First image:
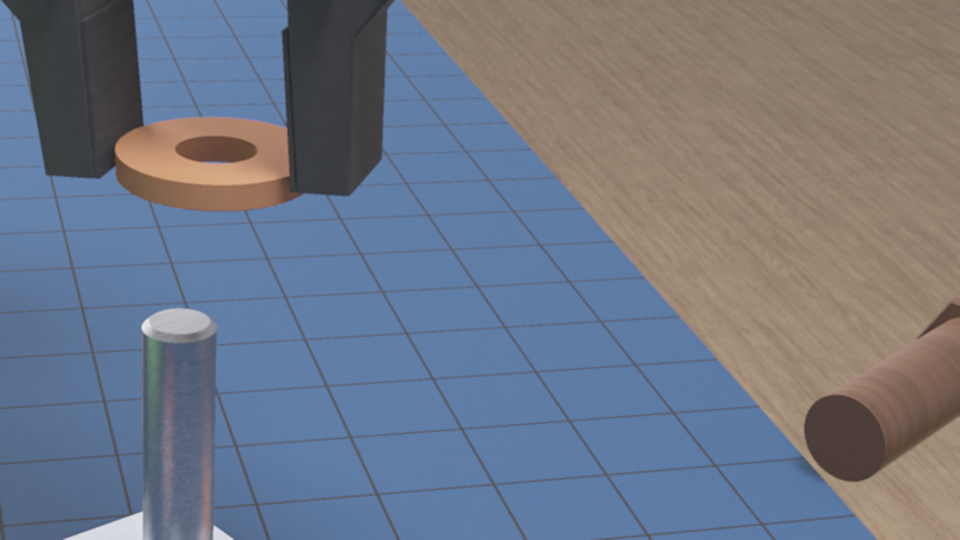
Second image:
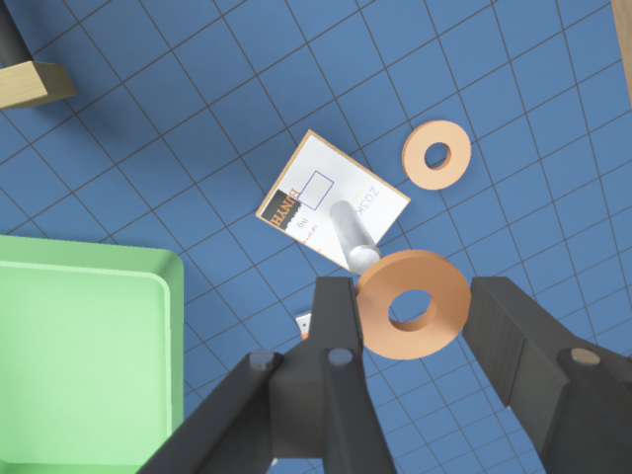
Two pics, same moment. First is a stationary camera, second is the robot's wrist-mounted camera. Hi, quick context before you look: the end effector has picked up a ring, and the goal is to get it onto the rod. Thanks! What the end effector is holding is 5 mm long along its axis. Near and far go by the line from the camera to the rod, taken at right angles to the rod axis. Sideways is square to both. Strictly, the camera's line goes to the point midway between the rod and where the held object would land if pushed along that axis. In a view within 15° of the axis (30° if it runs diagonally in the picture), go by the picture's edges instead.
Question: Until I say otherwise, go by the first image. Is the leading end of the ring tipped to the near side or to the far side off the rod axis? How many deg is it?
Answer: 0°
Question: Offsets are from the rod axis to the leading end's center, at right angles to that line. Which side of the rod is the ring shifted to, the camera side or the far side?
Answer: The camera side, 2.0 mm.
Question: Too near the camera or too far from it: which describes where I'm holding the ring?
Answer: Too near the camera.
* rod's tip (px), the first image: (179, 321)
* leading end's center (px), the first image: (216, 175)
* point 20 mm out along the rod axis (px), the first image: (180, 219)
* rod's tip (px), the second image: (365, 262)
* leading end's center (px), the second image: (407, 302)
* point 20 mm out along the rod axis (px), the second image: (378, 288)
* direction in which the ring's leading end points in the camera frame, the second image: [-0.08, -0.38, 0.92]
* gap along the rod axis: 29.3 mm
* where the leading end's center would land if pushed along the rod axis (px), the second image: (383, 261)
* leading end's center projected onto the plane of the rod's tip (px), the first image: (214, 325)
